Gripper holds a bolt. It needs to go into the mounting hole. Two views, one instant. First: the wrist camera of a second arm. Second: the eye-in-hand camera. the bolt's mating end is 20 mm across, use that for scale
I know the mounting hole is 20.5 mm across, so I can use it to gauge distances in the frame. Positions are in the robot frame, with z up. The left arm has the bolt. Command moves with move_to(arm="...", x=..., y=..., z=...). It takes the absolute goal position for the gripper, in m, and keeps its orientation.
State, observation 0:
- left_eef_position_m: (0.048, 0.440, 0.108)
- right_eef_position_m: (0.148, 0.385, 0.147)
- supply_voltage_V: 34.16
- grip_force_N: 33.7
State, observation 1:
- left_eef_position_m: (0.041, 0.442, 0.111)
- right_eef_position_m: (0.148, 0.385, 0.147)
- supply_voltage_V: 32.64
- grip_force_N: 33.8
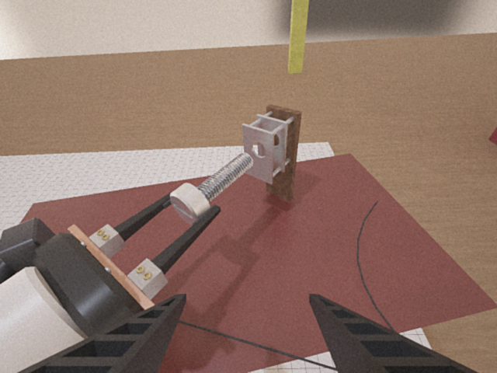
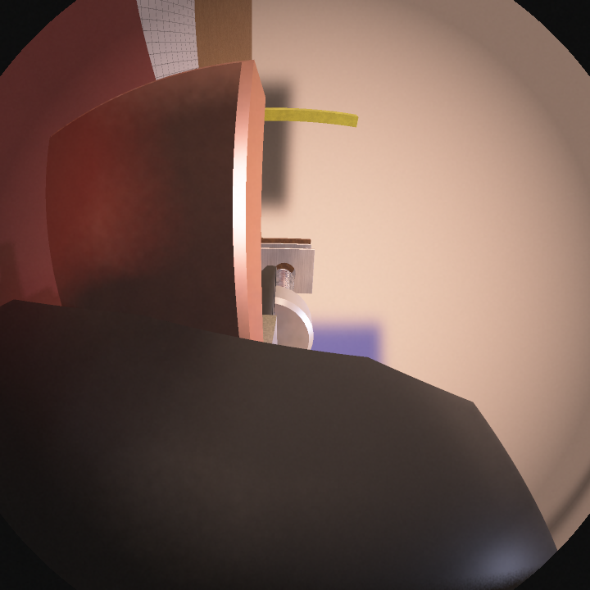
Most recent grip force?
33.8 N
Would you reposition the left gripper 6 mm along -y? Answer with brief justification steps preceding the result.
Now at (0.041, 0.442, 0.111)
Move by (0.000, -0.006, 0.000)
x: 0.041 + 0.000 = 0.041
y: 0.442 - 0.006 = 0.436
z: 0.111 + 0.000 = 0.111
So: move_to(arm="left", x=0.041, y=0.436, z=0.111)
